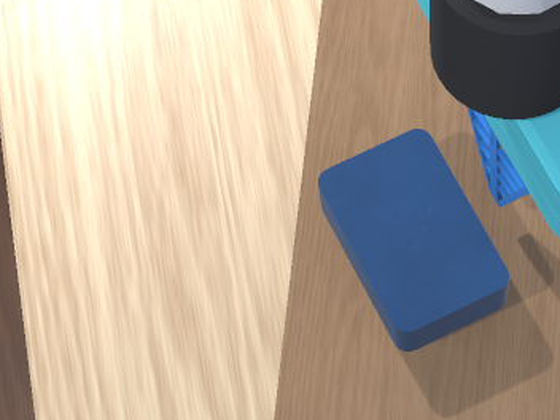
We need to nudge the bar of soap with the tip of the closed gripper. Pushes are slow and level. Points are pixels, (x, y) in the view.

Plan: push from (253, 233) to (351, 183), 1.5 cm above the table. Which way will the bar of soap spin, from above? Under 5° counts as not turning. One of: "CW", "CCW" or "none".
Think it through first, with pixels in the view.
In the view, it goes mostly right.
The center of mass is at (412, 239).
The push's line passes above the center of mass.
Pushing right, above the center of mass, turns it clockwise.
Answer: CW
